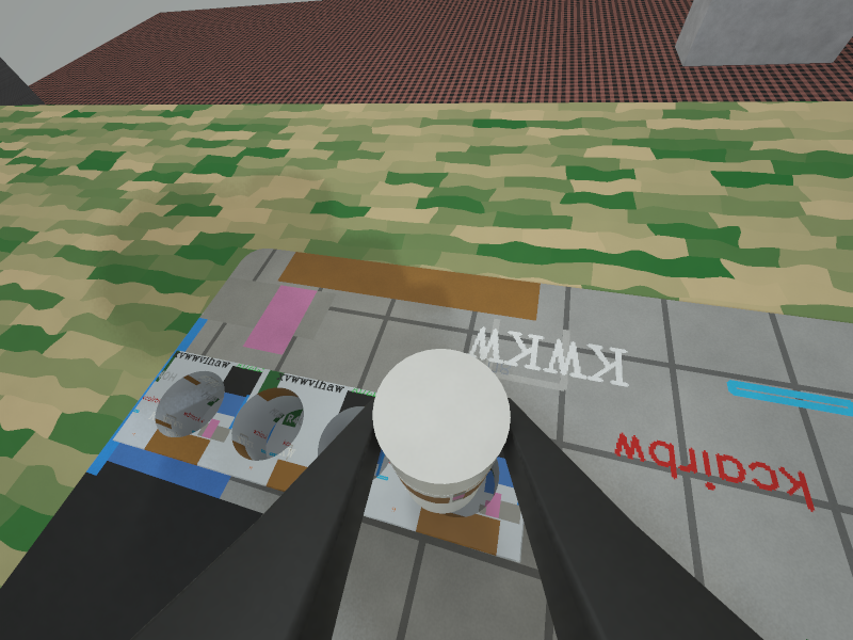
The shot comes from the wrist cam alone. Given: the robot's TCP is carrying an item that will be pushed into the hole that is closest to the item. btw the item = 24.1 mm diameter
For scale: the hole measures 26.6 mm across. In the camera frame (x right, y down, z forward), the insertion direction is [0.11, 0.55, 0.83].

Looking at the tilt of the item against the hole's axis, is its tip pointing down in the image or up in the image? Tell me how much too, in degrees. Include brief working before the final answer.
Tip at [441, 469]
50 mm back along its center line: [441, 418]
If it were straight, that would be at [423, 419]
The difference has a component of 0.8 px up in the image
At about 5.25 px/mm, that's 0.8 / 5.25 = 0.2 mm
Its tail end leans asin(0.2 / 50) = 0° that way
So: 0°
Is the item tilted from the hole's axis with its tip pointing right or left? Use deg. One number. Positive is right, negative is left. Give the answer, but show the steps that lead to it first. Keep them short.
Tip at [441, 469]
50 mm back along its center line: [441, 418]
If it were straight, that would be at [423, 419]
The difference has a component of 17.6 px right
At about 5.26 px/mm, that's 17.6 / 5.26 = 3.3 mm
Its tail end leans asin(3.3 / 50) = 4° that way, so its tip points left
So: -4
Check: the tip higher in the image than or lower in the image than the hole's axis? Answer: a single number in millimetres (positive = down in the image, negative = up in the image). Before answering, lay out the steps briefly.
Tip at [441, 469], hole at [456, 469]
Gap along the axis ≈ 3.0 mm
Pushed straight in, it lands at [442, 471]
Its miss has a component of 1.4 px down in the image
Scale that way ≈ 3.39 px/mm
Offset = 1.4 / 3.39 = 0.4 mm
So: 0.4
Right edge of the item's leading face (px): [476, 469]
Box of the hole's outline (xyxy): [415, 427, 499, 517]
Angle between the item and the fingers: 48°
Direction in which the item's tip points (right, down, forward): [0.04, 0.56, 0.83]
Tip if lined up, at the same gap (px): [456, 467]
